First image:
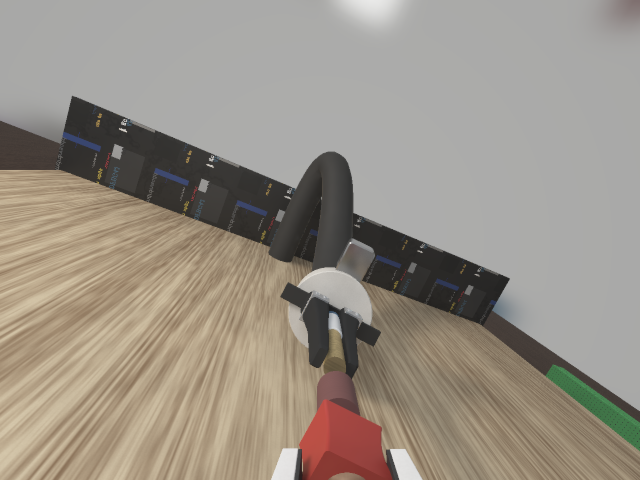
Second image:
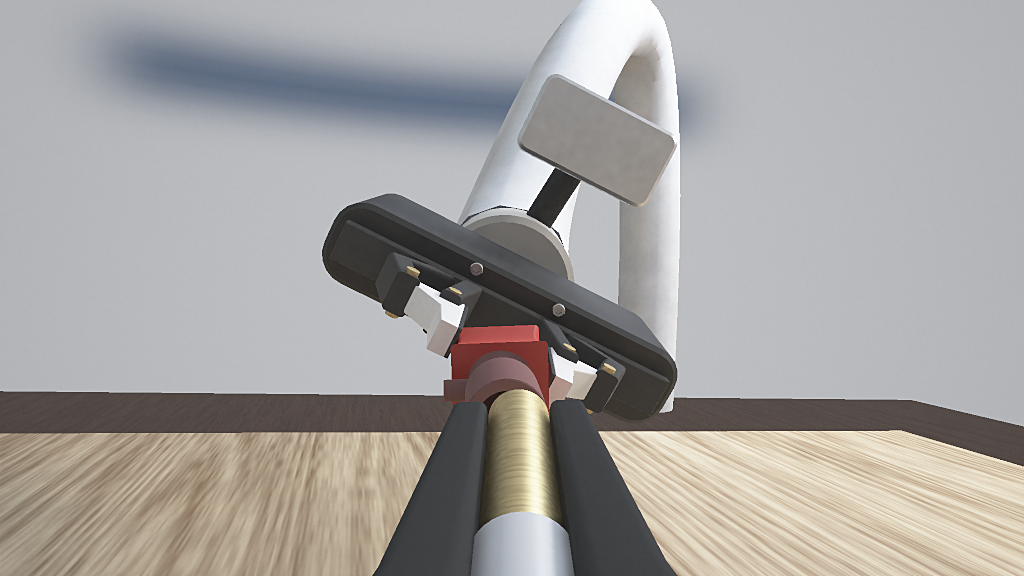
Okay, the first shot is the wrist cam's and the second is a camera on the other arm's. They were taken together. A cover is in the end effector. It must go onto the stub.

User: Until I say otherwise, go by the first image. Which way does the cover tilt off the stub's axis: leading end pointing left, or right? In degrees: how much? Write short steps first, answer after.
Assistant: Leading end at [335, 388]
30 mm back along its center line: [340, 434]
If it were straight, that would be at [338, 427]
The difference has a component of 1.2 px right
At about 2.53 px/mm, that's 1.2 / 2.53 = 0.5 mm
Its back end leans asin(0.5 / 30) = 1° that way, so its leading end points left
So: 1° left
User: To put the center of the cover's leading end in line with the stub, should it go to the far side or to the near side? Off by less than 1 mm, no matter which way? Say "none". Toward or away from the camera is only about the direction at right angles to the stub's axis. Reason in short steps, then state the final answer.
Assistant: The first image: leading end at [335, 388], stub at [334, 368]
The second image: leading end at [506, 420], stub at [518, 418]
Let g be the gap along the axis, d the offset away from the first image's camera, and s the offset to the right in the first image
s ≈ -0.3 mm
In the first image it looks 9.3 mm out along the axis: 0.4 g + 0.92 d = 9.3
In the second image it looks -0.4 mm out along the axis: 0.38 g - 0.78 d + 0.49 s = -0.4
Solving: g = 10.6 mm, d = 5.5 mm
So: near side
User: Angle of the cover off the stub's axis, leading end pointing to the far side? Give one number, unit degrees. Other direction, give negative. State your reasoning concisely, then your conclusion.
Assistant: If it were straight, the cover would be seen about 27° from end-on
It's seen about 33° from end-on
Its back end leans 33 - 27 = 6° to the far side, so its leading end points to the near side
So: -6
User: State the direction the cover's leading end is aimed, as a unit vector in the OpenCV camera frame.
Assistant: [0.00, -0.09, 1.00]
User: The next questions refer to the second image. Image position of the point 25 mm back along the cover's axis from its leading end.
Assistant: [501, 389]
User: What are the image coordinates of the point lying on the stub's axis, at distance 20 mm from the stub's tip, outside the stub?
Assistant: [517, 385]
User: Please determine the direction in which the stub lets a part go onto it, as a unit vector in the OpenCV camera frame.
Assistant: [0.00, 0.19, -0.98]
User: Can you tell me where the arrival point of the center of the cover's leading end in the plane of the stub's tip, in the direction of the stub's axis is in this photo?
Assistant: [506, 440]
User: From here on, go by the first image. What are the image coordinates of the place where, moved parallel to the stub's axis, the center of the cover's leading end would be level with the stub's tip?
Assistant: [334, 378]
